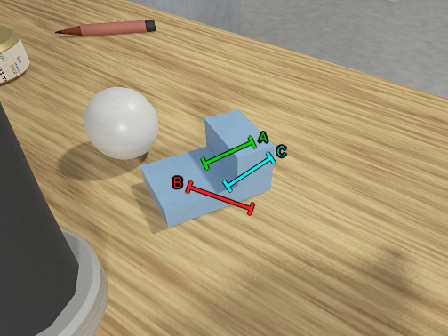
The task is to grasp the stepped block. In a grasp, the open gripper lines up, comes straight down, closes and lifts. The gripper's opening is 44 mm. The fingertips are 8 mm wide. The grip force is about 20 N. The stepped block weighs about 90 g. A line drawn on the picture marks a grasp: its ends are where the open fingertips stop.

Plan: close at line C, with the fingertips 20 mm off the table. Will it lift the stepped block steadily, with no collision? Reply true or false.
true
